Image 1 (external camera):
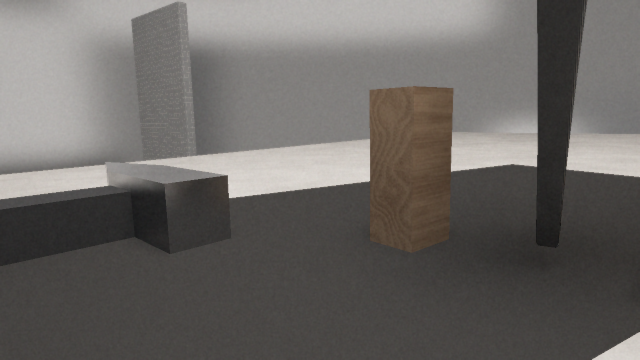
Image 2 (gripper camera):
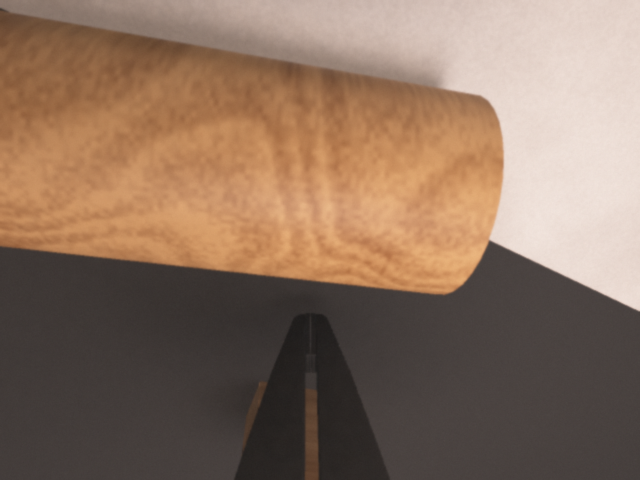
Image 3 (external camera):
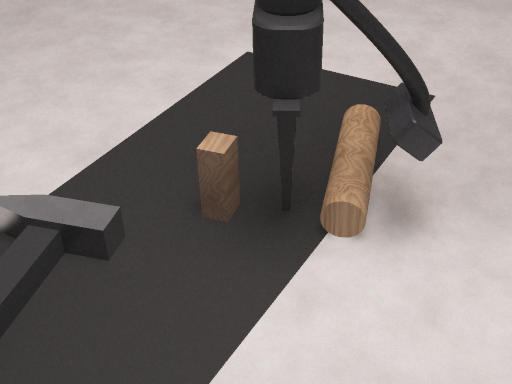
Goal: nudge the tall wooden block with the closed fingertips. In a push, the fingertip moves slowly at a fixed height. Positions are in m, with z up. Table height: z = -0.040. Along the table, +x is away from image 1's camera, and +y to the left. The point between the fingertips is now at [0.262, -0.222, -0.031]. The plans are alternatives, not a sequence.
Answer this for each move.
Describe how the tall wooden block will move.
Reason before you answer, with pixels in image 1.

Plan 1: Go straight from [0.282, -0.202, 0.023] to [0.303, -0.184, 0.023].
Center of mass: [410, 166]
Path: [481, 103] to [424, 105]
The push is 0.063 m up, and the edge of the base is 0.013 m past the center of mass.
Tipping takes table friction over about 0.2, and most tables have more.
Answer: It starts to tip over.

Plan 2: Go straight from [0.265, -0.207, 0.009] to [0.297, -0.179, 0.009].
Center of mass: [410, 166]
Path: [507, 141] to [415, 138]
The push is 0.049 m up, and the edge of the base is 0.012 m past the center of mass.
Tipping takes table friction over about 0.2, and most tables have more.
Answer: It starts to tip over.
